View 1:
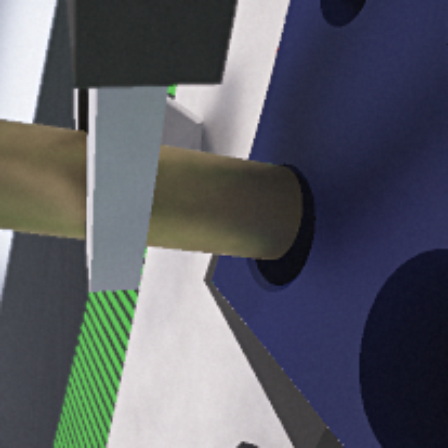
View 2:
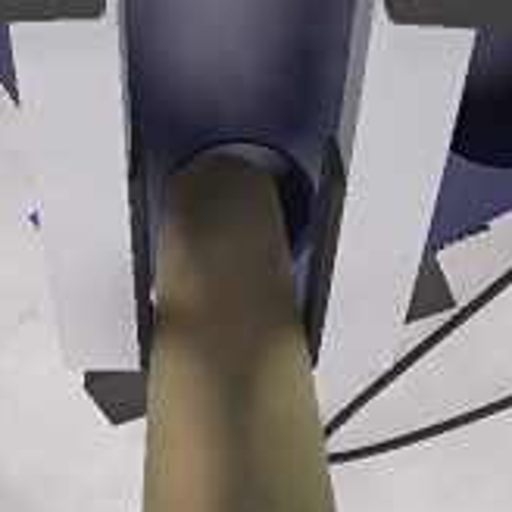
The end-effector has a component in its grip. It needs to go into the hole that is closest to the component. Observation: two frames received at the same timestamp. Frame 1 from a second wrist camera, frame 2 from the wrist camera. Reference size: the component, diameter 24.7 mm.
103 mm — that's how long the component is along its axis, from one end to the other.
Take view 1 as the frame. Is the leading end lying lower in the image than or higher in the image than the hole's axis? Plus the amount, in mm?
3.7 mm higher

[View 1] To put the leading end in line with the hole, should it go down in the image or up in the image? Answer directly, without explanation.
Down

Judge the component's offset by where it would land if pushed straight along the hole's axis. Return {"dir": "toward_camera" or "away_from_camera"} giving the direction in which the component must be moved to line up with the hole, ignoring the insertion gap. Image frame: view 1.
{"dir": "toward_camera"}

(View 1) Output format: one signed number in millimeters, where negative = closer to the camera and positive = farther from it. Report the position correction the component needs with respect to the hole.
-1.8
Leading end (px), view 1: (275, 212)
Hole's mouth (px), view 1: (277, 227)
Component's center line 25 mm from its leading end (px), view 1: (189, 200)
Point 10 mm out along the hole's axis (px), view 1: (244, 223)
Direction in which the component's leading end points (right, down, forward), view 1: [0.96, 0.12, 0.26]
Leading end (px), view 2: (220, 208)
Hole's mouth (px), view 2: (239, 213)
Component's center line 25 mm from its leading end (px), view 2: (223, 268)
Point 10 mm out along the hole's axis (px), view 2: (241, 235)
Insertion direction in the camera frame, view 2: [0.00, -0.59, 0.81]
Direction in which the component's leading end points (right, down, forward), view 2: [0.00, -0.59, 0.81]
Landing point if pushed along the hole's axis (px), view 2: (220, 208)
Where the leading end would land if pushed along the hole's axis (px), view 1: (275, 212)

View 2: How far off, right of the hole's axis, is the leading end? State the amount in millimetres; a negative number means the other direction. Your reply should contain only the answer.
-3.8

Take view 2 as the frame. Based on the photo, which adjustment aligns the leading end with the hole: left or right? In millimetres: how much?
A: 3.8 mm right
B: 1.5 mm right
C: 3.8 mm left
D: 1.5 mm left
A
